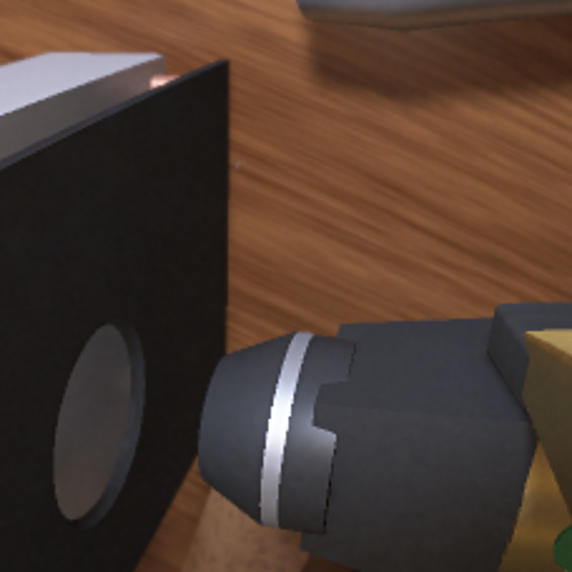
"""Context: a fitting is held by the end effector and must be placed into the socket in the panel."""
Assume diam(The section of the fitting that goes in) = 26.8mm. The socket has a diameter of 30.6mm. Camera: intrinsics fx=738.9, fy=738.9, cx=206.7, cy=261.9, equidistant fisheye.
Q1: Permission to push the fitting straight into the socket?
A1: Not yet. Move the fitting 4.2 mm toward the bottom of the picture and 3.9 mm to the far side. Then guide it straight in.
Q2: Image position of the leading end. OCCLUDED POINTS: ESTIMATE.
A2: (218, 418)
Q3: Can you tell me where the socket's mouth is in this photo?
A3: (104, 425)
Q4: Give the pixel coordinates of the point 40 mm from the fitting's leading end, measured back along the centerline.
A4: (508, 462)
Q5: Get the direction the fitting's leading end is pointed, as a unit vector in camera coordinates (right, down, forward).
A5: [-0.95, -0.12, 0.28]
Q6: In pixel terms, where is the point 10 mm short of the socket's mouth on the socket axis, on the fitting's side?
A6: (167, 438)
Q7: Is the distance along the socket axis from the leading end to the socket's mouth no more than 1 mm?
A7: No
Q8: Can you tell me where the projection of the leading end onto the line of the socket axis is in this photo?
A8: (219, 448)
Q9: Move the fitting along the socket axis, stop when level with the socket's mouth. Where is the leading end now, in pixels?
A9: (100, 395)
